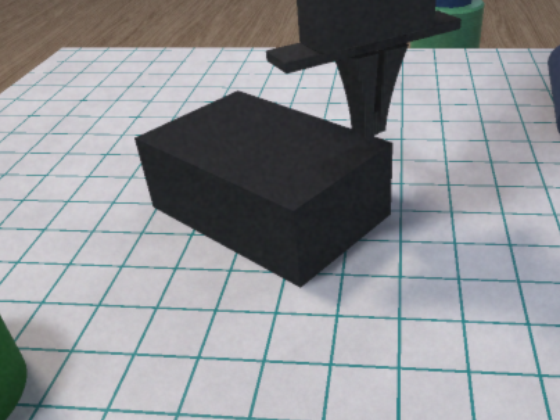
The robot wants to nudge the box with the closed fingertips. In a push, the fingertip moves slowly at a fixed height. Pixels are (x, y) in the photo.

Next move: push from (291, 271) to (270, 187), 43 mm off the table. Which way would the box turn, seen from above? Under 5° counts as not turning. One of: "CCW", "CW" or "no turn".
CCW
